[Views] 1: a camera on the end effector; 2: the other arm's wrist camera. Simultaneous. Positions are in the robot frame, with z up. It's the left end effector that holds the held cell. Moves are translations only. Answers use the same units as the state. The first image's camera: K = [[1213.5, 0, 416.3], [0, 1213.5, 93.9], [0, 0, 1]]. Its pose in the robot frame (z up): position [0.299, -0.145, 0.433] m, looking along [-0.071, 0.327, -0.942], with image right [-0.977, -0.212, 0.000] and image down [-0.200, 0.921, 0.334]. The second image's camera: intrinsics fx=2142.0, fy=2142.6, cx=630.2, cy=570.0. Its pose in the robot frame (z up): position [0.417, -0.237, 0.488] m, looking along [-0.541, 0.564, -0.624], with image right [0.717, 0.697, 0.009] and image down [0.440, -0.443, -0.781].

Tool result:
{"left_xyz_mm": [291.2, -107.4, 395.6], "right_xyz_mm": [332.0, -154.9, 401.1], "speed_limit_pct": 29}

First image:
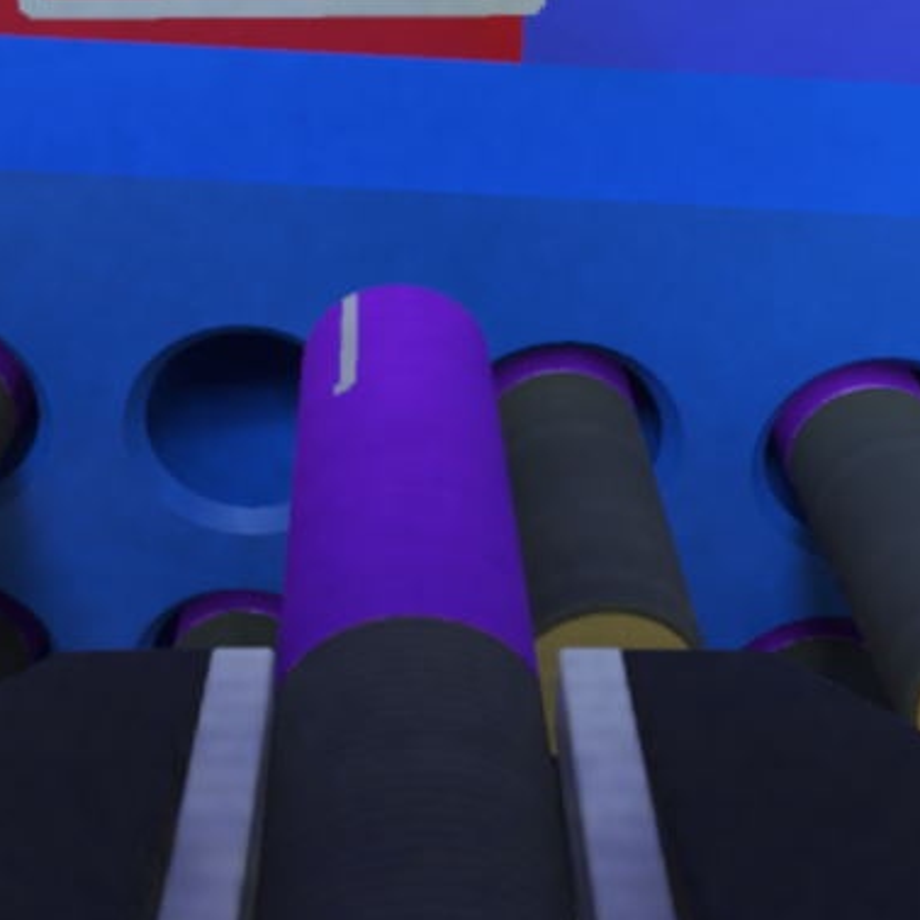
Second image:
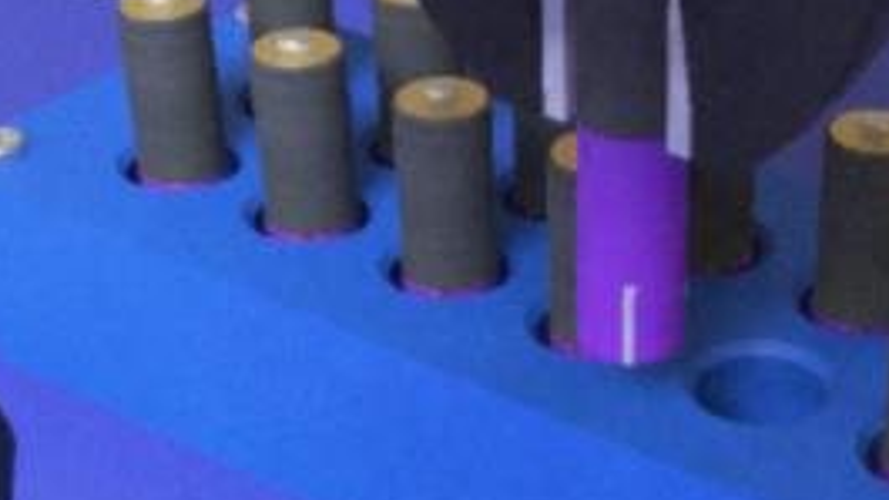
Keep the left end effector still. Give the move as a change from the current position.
[0.0, 0.0, 0.0]
